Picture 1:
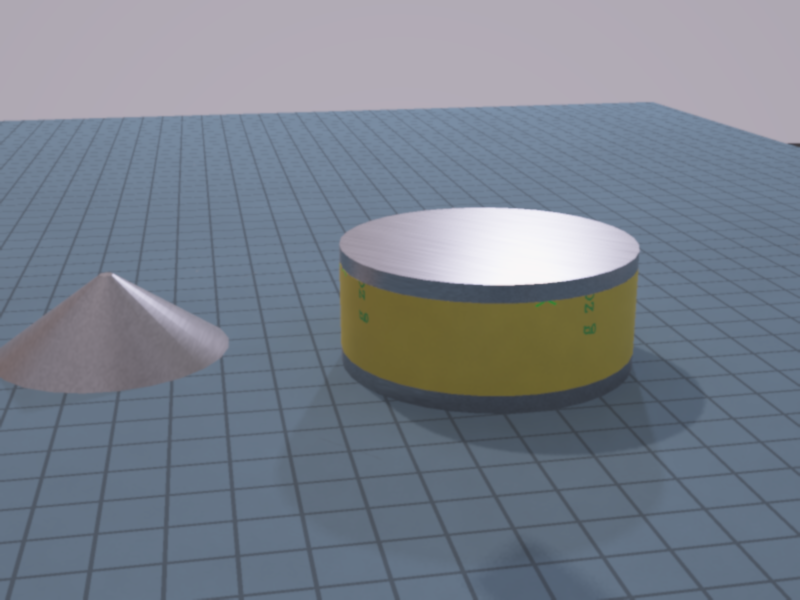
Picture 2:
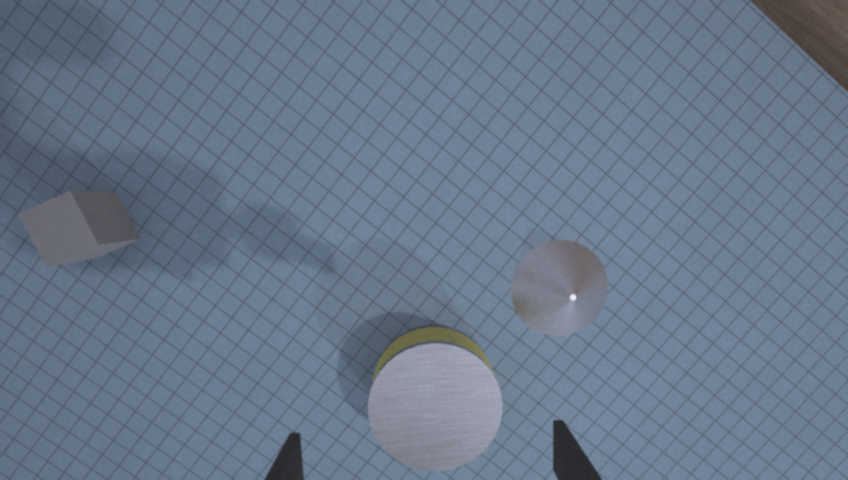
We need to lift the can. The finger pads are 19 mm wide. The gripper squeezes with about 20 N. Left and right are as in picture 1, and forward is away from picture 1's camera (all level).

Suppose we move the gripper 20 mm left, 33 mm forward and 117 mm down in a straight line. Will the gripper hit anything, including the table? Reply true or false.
true
